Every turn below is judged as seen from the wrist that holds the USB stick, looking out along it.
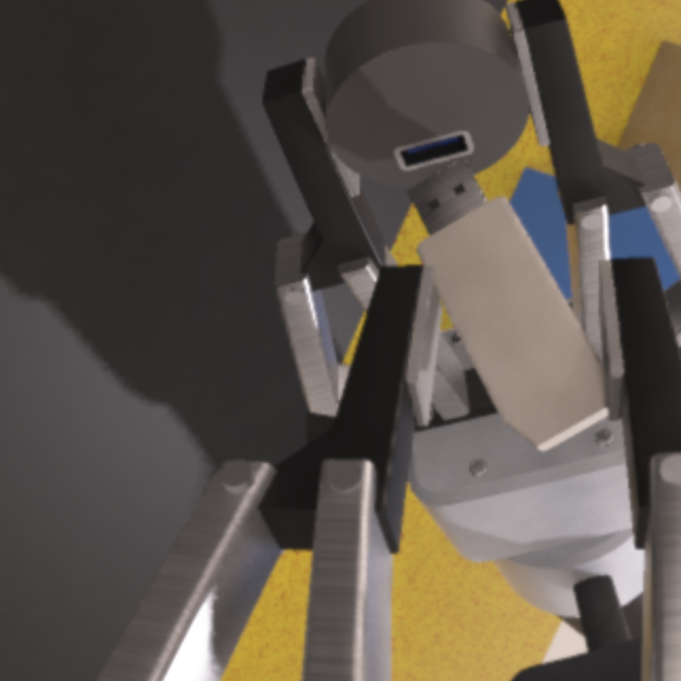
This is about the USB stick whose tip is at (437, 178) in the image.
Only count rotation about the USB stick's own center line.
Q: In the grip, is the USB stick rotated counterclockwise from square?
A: Yes
